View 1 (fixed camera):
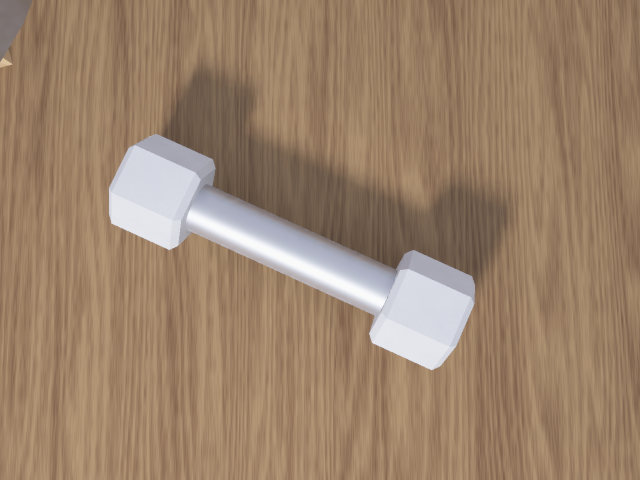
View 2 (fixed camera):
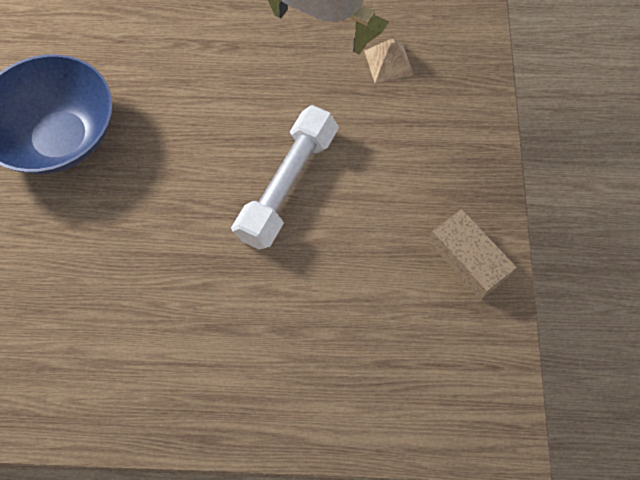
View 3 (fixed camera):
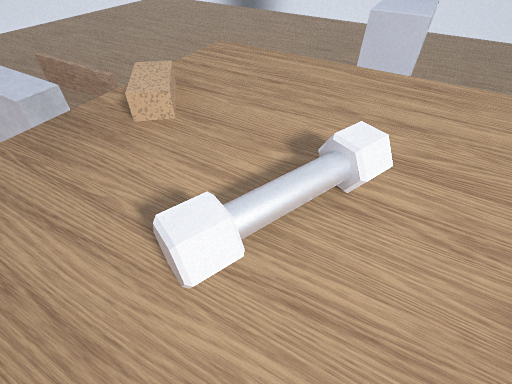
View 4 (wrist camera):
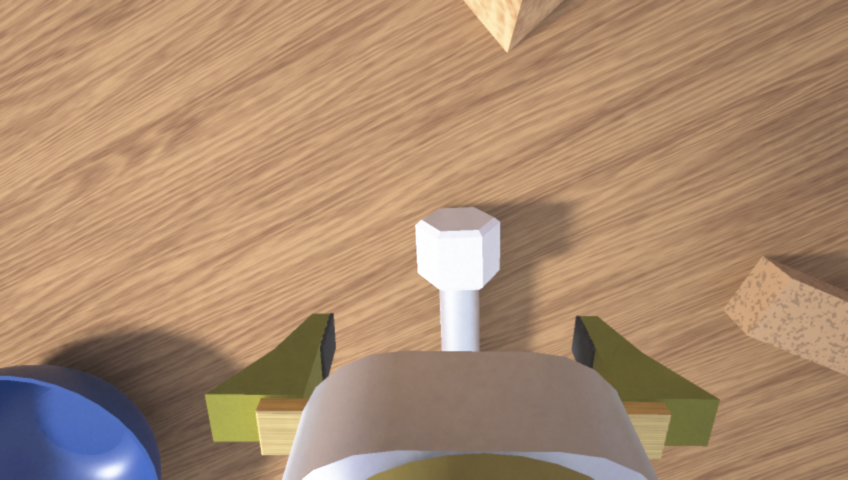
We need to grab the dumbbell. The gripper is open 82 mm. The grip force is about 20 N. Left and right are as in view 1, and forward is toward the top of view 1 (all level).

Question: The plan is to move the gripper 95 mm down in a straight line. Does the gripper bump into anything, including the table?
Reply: No
